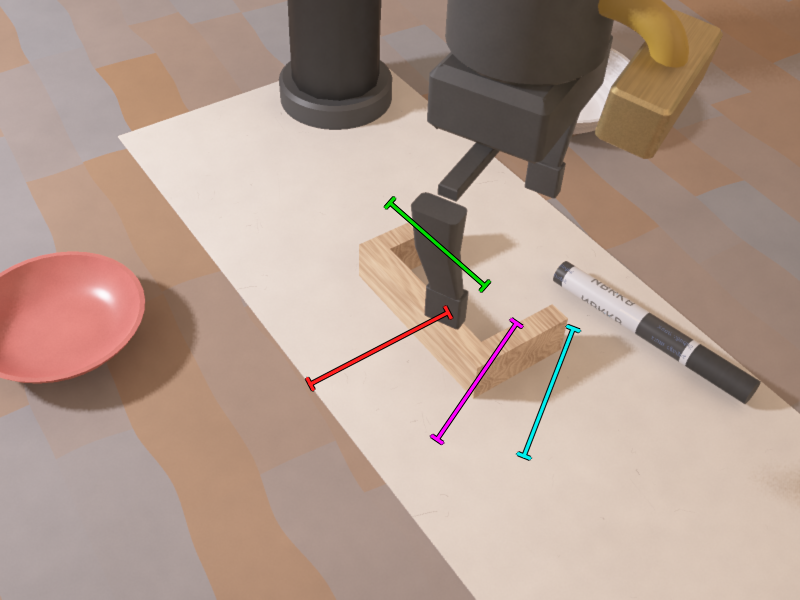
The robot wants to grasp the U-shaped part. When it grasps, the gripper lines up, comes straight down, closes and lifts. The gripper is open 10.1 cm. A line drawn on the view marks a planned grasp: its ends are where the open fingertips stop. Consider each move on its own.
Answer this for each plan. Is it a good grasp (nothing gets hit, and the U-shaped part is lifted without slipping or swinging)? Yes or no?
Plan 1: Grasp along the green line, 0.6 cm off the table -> Yes
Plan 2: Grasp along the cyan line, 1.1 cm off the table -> No
